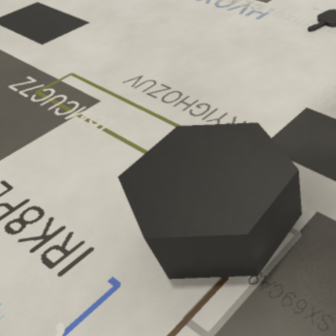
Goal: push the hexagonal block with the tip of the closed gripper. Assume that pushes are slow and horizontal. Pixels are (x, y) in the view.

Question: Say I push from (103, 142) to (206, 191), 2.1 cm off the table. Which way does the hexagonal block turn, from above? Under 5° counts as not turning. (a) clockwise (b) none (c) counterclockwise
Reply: b
